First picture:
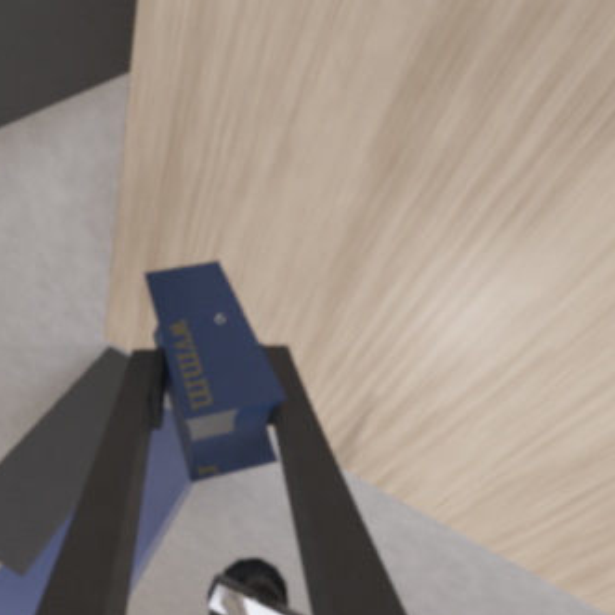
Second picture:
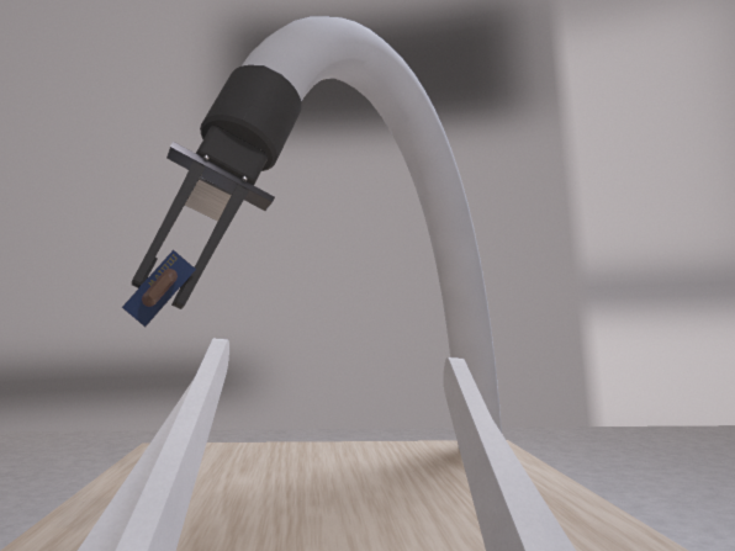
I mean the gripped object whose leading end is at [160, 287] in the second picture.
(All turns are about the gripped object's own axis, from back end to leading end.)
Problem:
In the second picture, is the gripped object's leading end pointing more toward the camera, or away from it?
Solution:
Toward
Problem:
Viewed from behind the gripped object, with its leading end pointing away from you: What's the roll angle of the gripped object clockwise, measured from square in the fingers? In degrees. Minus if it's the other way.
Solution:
-13.2
